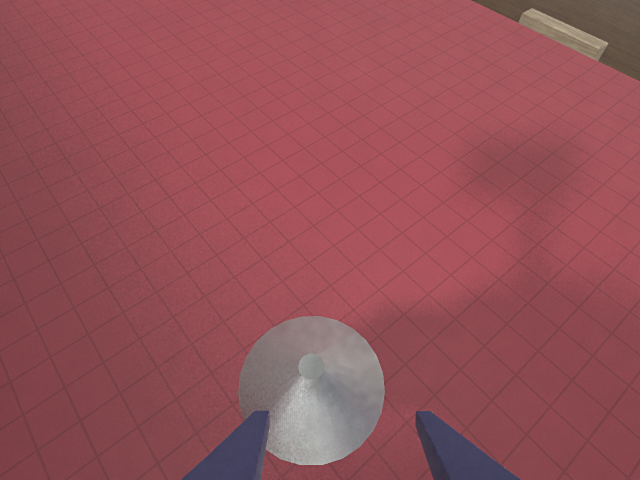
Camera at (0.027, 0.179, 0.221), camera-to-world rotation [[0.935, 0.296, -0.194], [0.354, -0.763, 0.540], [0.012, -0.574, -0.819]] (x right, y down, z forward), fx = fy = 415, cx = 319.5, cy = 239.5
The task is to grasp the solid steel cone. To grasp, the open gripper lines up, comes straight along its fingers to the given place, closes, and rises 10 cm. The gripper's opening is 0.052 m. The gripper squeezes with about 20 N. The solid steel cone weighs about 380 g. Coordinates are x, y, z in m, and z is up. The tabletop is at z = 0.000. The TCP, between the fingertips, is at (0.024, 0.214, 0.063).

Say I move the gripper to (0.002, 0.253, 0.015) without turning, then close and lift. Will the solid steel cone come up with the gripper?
No

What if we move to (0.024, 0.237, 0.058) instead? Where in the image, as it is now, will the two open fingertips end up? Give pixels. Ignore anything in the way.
(295, 361) and (426, 362)

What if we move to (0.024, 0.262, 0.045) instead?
(318, 319) and (432, 320)

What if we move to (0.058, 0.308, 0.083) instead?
(430, 215) and (551, 216)

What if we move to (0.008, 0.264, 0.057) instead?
(284, 292) and (401, 293)
